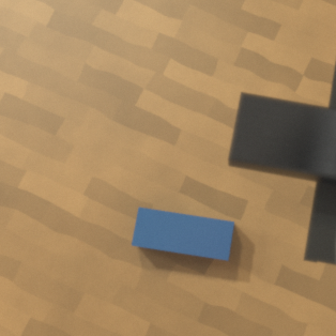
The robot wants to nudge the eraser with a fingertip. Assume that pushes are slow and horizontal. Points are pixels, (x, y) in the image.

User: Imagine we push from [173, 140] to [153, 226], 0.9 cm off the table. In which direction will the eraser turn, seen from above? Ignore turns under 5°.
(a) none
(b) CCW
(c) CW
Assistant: b
